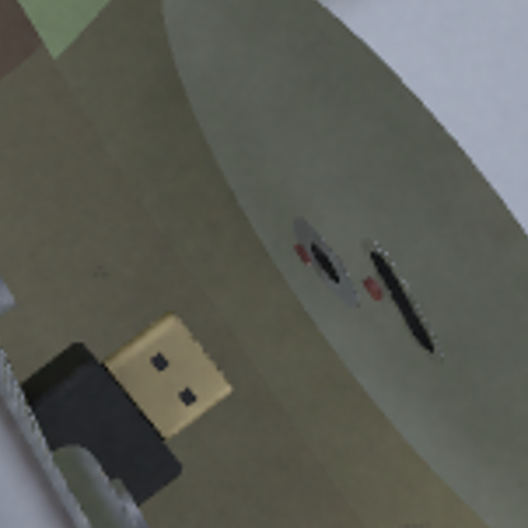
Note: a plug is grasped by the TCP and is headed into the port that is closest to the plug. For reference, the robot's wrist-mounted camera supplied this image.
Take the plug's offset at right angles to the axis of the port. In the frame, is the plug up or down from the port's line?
It's up from the line in the frame.
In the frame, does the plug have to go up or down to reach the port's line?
It has to go down in the frame.
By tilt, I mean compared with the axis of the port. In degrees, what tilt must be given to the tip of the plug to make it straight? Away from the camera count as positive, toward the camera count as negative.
+3°
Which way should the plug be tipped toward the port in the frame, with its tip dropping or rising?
dropping
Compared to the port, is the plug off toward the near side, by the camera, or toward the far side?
Toward the far side, 2 mm.
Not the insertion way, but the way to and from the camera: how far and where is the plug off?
2 mm too far from the camera
